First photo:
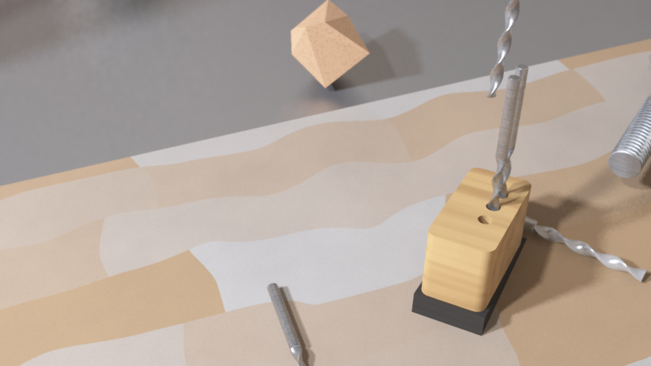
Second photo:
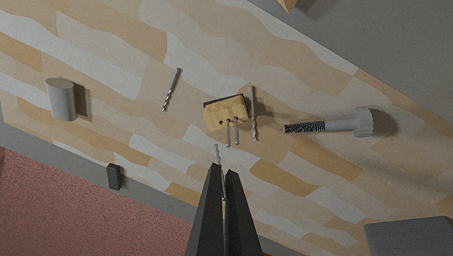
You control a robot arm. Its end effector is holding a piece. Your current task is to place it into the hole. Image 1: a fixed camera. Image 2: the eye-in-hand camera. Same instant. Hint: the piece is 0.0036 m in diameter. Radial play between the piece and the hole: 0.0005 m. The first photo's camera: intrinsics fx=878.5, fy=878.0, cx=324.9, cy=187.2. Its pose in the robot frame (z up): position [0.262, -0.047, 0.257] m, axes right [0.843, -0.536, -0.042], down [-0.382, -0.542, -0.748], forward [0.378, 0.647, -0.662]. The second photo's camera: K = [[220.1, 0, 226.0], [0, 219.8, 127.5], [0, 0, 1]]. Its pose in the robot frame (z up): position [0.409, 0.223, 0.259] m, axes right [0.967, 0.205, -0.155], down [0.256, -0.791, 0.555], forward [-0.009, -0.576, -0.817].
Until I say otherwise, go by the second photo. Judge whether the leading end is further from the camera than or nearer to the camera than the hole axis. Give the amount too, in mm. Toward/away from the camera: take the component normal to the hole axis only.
Nearer, 2 mm
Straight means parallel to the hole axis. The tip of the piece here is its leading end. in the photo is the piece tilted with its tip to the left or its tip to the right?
left
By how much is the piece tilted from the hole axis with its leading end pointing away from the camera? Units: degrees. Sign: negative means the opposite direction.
0
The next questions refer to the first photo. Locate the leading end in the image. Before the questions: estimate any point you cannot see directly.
(491, 96)
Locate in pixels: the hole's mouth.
(485, 219)
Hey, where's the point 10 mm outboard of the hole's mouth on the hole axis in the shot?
(489, 192)
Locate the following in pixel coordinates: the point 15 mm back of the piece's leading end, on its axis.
(504, 45)
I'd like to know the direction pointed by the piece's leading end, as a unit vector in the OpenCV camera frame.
[-0.14, 0.87, 0.47]
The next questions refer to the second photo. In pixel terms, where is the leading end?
(216, 144)
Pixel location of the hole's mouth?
(221, 122)
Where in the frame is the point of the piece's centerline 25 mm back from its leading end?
(219, 163)
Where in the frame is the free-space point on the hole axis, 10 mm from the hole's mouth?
(220, 127)
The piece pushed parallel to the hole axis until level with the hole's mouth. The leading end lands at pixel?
(218, 120)
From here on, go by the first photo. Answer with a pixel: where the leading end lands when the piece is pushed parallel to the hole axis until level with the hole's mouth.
(473, 220)
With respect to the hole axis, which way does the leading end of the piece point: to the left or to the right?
Left
